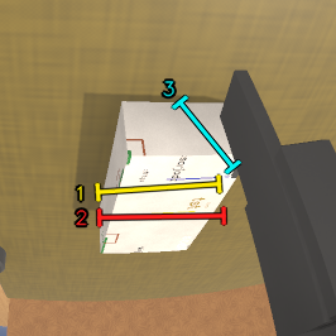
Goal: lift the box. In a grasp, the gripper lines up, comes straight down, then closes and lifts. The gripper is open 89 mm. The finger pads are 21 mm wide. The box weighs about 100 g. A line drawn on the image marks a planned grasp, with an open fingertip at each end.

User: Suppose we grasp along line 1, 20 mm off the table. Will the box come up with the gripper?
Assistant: Yes.
